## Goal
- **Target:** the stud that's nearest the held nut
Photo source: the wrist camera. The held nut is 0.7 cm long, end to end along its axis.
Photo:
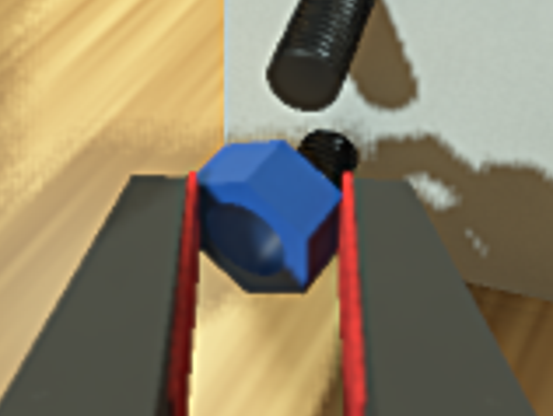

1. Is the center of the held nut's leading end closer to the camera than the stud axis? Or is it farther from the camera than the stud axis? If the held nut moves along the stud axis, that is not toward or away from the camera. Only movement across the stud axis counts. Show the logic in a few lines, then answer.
Leading end at [283, 195], stud at [302, 83]
Gap along the axis ≈ 12.8 mm
Pushed straight on, it lands at [317, 113]
Its miss has a component of 22.0 px farther from the camera
Scale that way ≈ 7.46 px/mm
Offset = 22.0 / 7.46 = 2.9 mm
=> Farther
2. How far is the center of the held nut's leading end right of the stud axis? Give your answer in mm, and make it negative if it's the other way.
+2.5
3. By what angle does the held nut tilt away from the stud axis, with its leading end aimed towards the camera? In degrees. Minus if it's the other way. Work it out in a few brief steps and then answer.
If it were straight, the held nut would be seen about 46° from end-on
It's seen about 52° from end-on
Its tail end leans 52 - 46 = 6° farther from the camera, so its leading end points closer to the camera
=> +6
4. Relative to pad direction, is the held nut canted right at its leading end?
Yes
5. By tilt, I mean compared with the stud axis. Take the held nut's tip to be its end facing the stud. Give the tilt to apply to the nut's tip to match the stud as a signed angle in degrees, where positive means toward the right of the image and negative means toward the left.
-15°
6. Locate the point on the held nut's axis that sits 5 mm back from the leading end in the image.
[255, 227]
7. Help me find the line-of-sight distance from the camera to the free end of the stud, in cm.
11.7 cm
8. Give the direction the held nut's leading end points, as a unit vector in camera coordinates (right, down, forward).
[0.52, -0.59, 0.62]
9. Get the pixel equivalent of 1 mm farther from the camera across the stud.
7.6
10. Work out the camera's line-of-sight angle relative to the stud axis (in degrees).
40
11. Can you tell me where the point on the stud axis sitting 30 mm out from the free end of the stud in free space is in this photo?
[210, 298]
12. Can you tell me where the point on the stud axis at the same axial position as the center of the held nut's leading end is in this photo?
[267, 165]
